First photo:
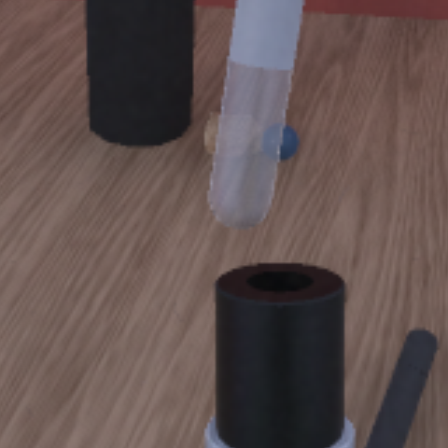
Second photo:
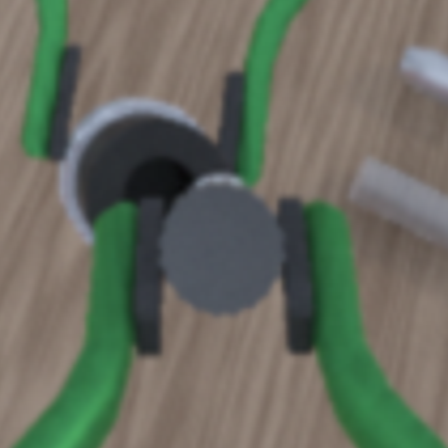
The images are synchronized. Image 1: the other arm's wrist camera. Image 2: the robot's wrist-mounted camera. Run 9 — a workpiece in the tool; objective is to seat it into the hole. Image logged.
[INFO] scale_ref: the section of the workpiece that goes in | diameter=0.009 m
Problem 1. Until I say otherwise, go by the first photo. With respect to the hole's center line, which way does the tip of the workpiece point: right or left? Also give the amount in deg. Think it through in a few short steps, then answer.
Tip at [235, 227]
30 mm back along its center line: [267, 20]
If it were straight, that would be at [234, 17]
The difference has a component of 33.1 px right
At about 7.19 px/mm, that's 33.1 / 7.19 = 4.6 mm
Its back end leans asin(4.6 / 30) = 9° that way, so its tip points left
Answer: 9° left

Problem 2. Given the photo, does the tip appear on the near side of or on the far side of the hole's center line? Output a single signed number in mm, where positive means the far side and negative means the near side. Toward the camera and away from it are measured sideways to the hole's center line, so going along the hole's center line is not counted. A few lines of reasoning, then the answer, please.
Tip at [235, 227], hole at [280, 281]
Gap along the axis ≈ 8.0 mm
Pushed straight in, it lands at [236, 280]
Its miss has a component of 0.6 px to the far side
Scale that way ≈ 2.18 px/mm
Offset = 0.6 / 2.18 = 0.3 mm
Answer: 0.3
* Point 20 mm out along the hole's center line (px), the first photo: [280, 145]
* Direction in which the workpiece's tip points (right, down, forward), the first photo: [-0.15, 0.98, 0.16]
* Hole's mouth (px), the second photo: [161, 197]
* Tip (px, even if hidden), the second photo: [221, 212]
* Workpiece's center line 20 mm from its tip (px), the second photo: [221, 225]
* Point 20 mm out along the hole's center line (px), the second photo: [182, 213]
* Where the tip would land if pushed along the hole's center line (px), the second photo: [211, 206]

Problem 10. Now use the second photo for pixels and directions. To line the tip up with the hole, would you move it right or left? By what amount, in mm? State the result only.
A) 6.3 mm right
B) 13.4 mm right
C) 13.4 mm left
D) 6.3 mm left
D

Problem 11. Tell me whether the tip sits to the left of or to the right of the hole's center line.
Right

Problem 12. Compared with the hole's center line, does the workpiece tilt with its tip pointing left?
No
